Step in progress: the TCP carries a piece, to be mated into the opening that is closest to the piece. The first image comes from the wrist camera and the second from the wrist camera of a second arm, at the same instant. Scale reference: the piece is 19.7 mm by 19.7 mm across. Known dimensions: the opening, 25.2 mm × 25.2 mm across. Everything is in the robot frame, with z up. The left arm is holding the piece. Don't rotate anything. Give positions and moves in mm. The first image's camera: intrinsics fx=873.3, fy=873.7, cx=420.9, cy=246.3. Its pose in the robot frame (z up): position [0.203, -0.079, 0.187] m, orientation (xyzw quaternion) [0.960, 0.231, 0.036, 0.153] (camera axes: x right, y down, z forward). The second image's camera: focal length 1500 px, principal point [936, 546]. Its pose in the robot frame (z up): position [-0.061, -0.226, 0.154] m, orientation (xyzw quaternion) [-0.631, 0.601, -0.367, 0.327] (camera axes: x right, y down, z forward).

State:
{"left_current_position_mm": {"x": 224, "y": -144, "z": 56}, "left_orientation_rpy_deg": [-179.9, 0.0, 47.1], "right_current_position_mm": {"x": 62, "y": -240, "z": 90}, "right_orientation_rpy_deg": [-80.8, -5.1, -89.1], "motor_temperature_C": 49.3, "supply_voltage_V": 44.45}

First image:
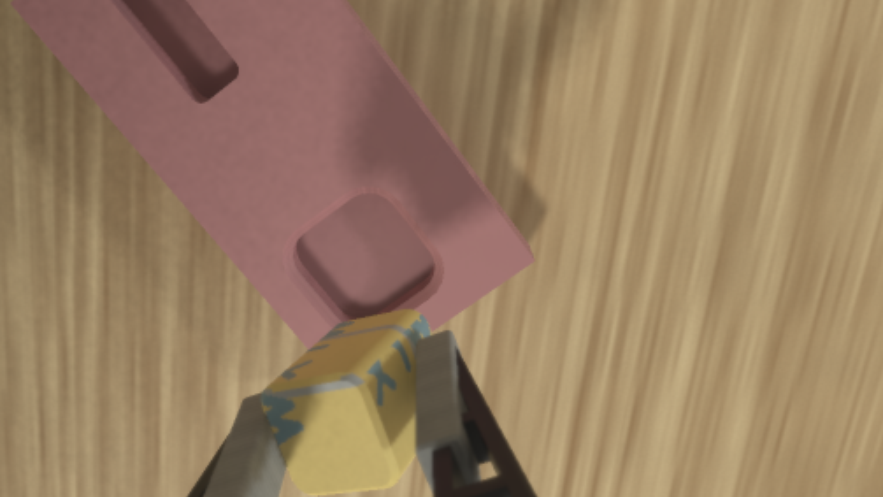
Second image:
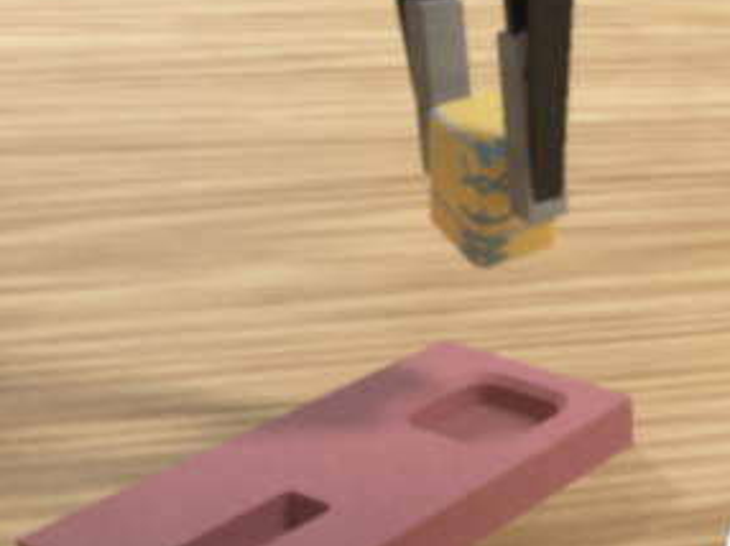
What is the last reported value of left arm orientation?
[-179.9, 0.0, 47.1]

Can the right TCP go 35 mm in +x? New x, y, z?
{"x": 97, "y": -240, "z": 90}
